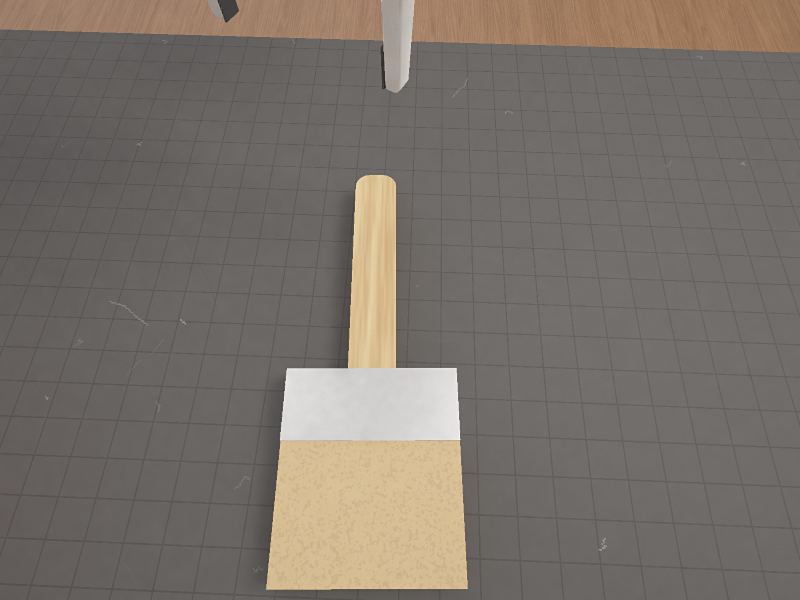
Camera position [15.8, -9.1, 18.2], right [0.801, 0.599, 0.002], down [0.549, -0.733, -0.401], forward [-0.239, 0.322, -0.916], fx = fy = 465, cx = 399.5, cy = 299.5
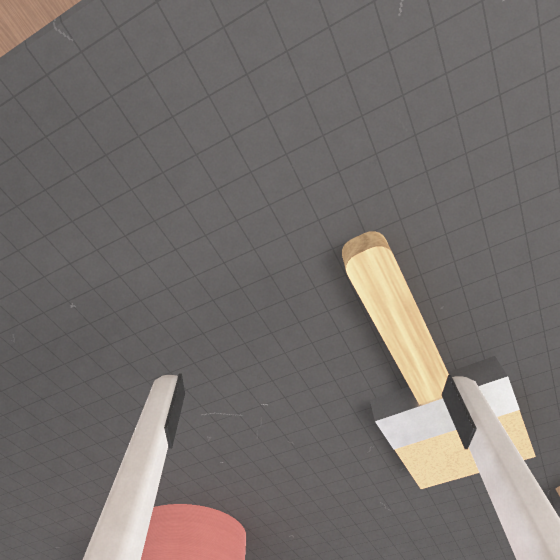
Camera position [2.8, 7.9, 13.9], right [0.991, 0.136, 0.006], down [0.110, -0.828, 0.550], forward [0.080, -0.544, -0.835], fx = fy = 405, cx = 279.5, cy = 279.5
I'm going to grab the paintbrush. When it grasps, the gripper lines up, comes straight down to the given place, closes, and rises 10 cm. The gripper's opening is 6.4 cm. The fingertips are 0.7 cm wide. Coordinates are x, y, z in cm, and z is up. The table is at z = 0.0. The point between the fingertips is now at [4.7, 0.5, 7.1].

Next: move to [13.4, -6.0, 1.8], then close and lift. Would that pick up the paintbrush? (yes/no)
no

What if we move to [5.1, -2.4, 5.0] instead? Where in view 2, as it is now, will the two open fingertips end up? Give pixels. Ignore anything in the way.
[208, 399] and [403, 400]
